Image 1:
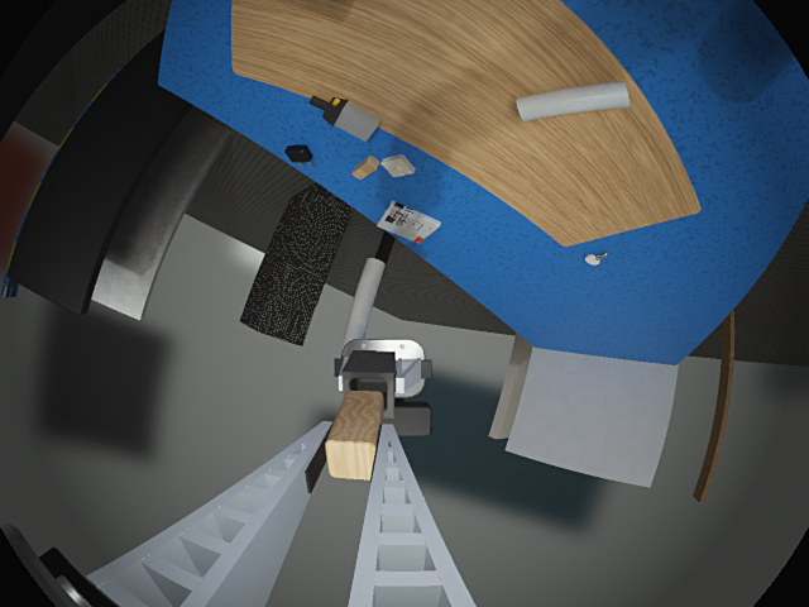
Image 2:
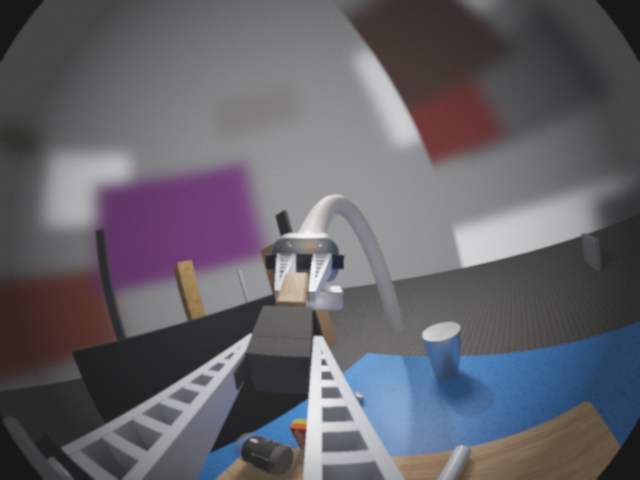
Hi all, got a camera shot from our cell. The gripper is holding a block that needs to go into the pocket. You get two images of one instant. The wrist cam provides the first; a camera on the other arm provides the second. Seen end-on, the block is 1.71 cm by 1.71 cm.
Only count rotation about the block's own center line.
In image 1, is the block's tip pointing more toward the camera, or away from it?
away
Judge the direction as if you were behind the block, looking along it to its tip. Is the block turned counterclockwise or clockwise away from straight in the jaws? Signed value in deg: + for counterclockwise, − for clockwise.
0
